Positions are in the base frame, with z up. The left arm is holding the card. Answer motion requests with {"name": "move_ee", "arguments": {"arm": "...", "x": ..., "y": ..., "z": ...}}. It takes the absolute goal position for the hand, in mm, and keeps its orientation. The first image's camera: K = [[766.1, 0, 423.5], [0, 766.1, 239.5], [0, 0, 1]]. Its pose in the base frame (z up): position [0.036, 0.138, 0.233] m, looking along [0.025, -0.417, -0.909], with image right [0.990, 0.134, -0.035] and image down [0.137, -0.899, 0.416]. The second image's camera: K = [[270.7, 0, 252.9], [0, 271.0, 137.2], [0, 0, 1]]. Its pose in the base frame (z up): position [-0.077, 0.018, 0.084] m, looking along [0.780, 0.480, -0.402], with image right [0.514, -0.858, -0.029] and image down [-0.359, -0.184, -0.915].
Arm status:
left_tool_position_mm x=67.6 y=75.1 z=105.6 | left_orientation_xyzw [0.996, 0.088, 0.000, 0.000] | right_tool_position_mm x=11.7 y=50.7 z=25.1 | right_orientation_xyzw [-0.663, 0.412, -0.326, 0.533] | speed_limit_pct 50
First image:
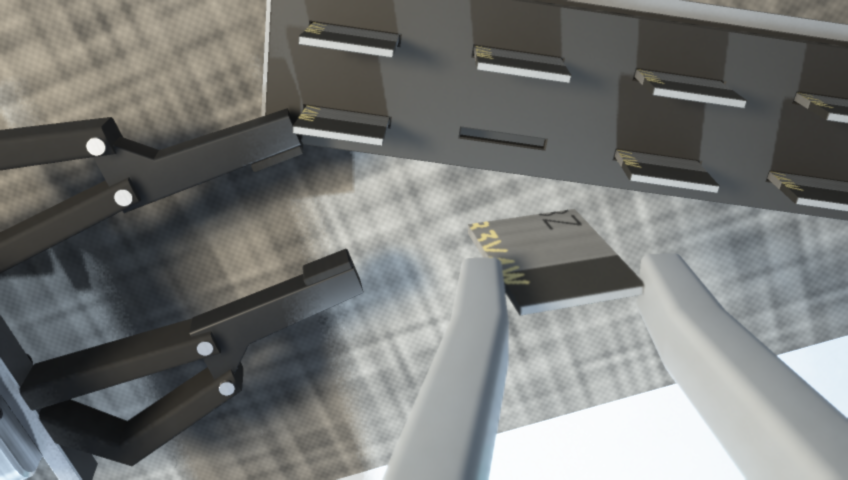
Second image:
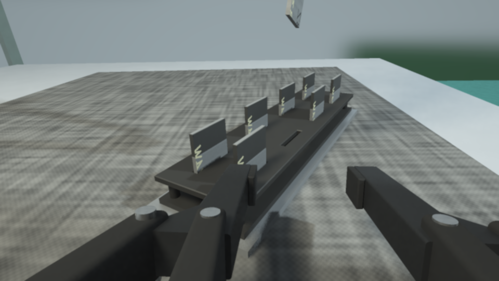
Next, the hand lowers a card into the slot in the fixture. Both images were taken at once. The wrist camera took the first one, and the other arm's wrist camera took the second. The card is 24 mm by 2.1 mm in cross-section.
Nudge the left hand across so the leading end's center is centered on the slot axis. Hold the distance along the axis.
{"name": "move_ee", "arguments": {"arm": "left", "x": 67.6, "y": 73.9, "z": 105.6}}
